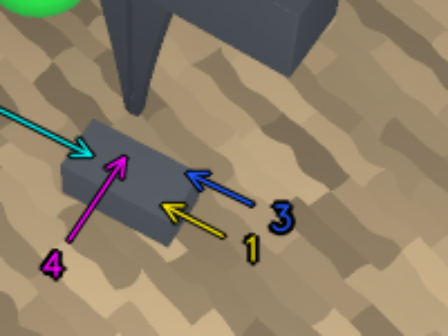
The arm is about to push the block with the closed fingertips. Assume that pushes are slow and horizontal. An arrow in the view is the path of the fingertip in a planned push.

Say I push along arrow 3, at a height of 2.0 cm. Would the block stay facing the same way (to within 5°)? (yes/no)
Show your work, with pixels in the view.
The push goes from (252, 204) to (188, 173).
In the view, it goes mostly left.
The center of mass is at (130, 182). Projected to the push's height, it's at (130, 173).
The push's line passes above the center of mass.
Pushing left, above the center of mass, turns it counterclockwise.
Answer: no
